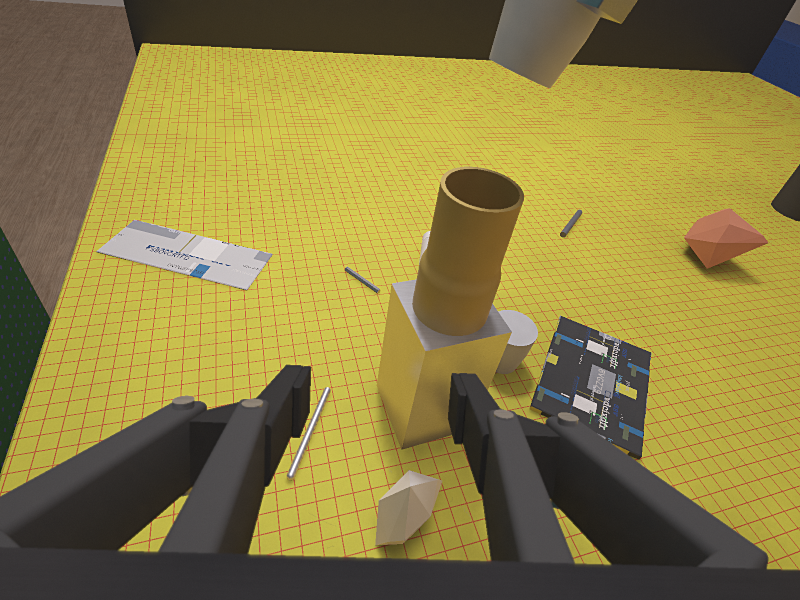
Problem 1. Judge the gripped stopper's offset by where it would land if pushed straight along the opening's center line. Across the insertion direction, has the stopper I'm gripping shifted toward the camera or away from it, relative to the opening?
It has shifted away from the camera.
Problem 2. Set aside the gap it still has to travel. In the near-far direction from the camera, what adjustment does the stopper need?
Move it nearer the camera.
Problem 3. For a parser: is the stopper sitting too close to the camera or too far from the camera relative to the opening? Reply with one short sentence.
It is too far from the camera.
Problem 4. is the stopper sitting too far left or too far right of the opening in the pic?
too far right
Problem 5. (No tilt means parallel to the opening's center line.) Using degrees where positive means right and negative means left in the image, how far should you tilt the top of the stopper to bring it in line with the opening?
-12.0°
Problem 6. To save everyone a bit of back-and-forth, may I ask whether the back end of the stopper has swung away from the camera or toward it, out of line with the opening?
Away
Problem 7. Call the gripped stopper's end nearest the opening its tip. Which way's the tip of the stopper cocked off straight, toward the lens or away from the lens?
Toward
